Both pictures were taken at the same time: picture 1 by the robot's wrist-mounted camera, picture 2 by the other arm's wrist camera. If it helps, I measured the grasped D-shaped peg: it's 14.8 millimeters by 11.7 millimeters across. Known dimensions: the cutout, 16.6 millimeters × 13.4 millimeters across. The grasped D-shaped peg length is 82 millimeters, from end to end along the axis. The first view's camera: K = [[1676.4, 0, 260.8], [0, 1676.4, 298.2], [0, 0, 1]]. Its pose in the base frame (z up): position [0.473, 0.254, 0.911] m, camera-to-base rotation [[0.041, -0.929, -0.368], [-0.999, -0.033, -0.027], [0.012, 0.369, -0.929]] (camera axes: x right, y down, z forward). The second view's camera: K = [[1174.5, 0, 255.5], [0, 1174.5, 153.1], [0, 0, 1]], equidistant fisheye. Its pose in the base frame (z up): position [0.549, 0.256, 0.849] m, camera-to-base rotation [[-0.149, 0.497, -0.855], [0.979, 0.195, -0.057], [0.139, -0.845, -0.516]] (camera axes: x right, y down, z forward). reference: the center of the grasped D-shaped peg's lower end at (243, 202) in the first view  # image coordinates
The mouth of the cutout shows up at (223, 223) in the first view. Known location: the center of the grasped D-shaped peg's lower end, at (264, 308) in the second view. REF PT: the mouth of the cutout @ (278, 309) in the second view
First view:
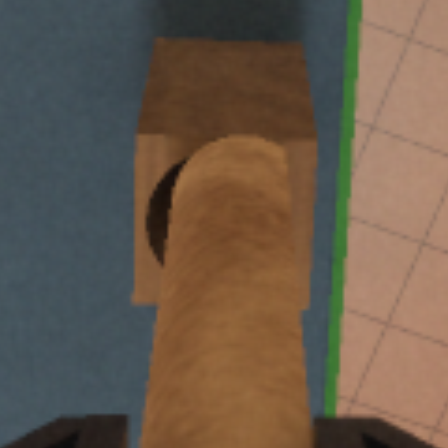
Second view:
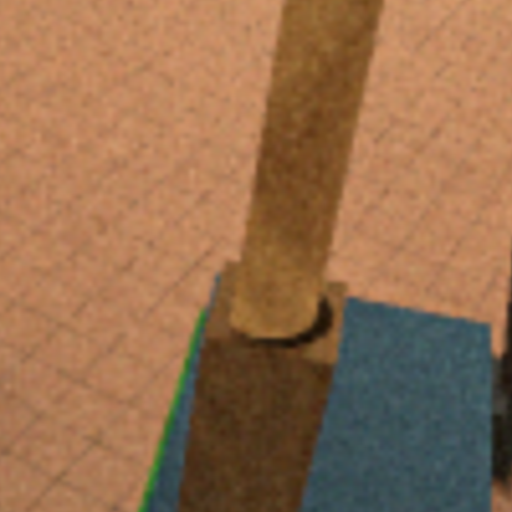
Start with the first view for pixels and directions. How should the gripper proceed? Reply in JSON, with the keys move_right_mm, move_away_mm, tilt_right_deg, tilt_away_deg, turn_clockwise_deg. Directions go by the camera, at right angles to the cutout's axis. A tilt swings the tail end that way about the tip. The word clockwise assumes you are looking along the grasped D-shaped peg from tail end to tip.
{"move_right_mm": -2.0, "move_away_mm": 3.2, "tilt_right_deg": 0, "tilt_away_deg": 1, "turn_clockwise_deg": 2}
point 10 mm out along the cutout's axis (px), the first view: (223, 256)
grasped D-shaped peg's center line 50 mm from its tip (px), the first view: (244, 395)
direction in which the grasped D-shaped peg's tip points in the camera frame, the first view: [-0.01, -0.35, 0.94]
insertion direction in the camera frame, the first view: [-0.01, -0.37, 0.93]
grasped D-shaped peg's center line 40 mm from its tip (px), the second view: (309, 61)
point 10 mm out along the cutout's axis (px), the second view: (288, 254)
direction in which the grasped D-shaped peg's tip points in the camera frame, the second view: [-0.14, 0.83, 0.53]
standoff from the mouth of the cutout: 2 mm
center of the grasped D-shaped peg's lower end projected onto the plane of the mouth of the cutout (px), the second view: (261, 320)
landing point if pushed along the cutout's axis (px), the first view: (243, 195)
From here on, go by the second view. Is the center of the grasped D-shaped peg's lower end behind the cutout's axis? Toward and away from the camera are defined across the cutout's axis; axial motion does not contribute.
no
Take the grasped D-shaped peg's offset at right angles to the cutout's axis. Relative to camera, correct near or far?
Far
